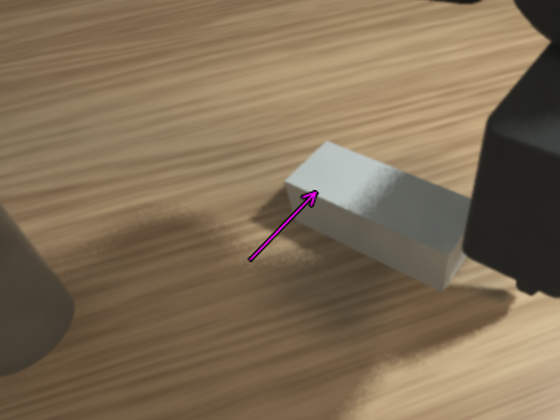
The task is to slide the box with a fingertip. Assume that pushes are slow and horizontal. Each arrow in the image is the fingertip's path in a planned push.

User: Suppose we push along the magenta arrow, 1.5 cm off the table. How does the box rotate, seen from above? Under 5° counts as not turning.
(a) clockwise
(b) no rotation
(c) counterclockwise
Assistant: a
